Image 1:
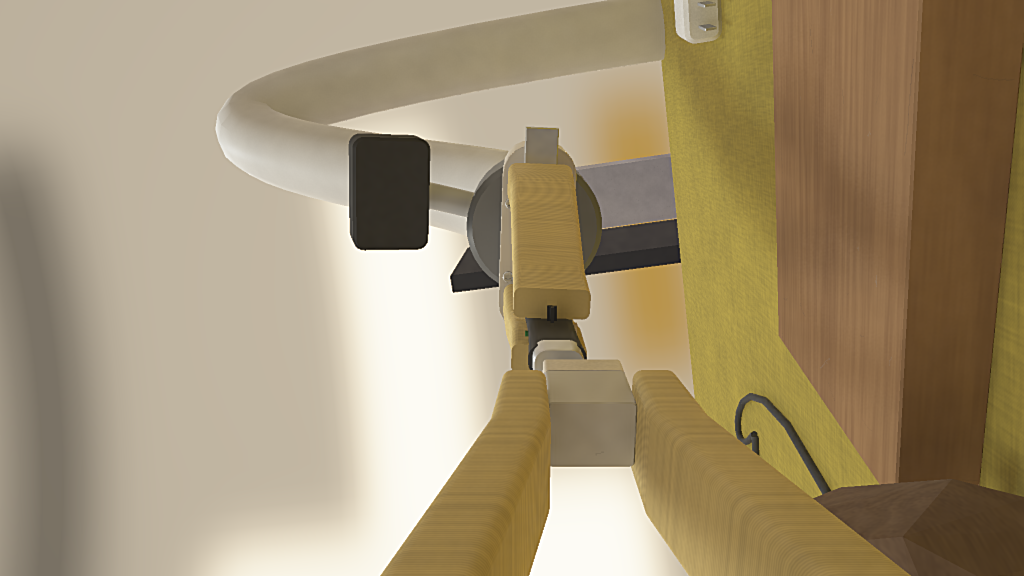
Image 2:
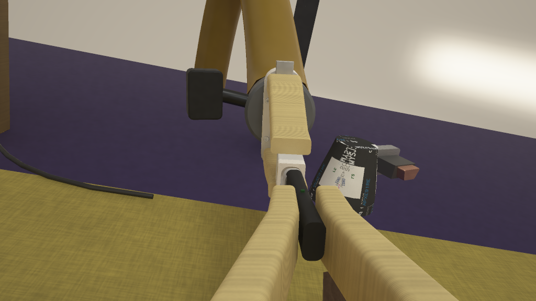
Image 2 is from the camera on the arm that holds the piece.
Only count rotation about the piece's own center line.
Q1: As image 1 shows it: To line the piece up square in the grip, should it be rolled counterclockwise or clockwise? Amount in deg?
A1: clockwise, 1.7°

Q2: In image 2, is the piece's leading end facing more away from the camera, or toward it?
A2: away

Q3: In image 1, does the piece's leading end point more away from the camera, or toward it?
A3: toward

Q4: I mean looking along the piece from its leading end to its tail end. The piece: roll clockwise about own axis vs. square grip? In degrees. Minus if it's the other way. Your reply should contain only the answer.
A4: -1.7
